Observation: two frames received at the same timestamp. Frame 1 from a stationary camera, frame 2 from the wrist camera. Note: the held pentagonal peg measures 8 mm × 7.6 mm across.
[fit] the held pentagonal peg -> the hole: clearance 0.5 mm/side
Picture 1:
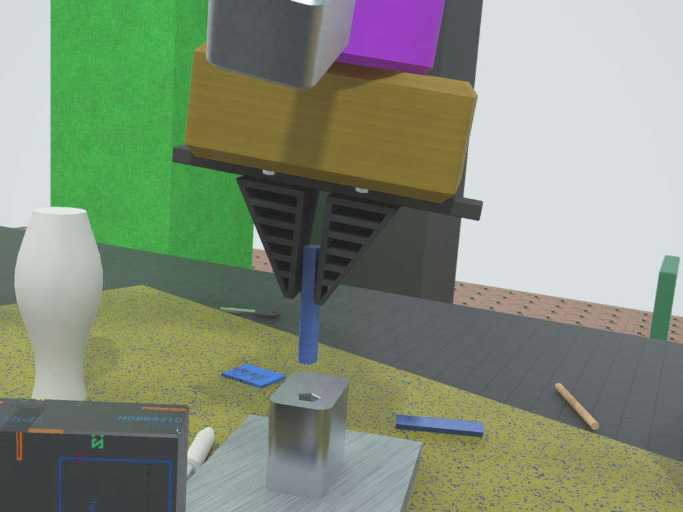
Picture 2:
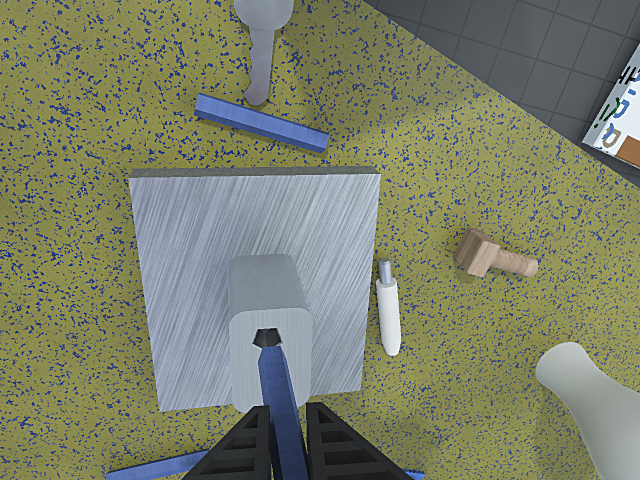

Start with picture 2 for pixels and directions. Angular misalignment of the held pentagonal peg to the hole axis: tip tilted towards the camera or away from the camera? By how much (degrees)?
0°
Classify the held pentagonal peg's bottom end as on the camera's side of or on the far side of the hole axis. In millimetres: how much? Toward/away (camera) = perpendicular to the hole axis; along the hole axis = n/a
Camera's side, 7 mm
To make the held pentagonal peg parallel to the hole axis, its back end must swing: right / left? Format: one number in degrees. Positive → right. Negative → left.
-1
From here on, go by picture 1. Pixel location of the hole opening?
(308, 397)
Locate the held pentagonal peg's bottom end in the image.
(306, 361)
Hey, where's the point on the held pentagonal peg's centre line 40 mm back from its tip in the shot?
(311, 263)
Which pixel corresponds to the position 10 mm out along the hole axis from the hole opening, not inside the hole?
(309, 374)
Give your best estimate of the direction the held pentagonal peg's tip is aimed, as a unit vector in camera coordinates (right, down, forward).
[-0.05, 0.98, 0.19]
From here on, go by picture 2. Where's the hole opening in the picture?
(267, 339)
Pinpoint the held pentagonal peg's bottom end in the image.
(271, 356)
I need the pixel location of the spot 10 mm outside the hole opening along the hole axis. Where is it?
(270, 359)
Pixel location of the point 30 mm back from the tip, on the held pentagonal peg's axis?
(286, 439)
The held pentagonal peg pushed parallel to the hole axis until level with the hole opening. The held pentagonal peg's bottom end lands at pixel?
(266, 320)
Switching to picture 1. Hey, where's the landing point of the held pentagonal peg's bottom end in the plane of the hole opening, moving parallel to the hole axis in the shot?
(304, 403)
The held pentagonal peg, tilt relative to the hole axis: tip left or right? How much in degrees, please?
Right, 1°
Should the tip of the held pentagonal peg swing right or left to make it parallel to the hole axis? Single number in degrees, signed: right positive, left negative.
-1
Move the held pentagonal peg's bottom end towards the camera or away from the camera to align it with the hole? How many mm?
Away, 7 mm
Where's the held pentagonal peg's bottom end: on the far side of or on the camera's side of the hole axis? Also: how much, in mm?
Camera's side, 7 mm
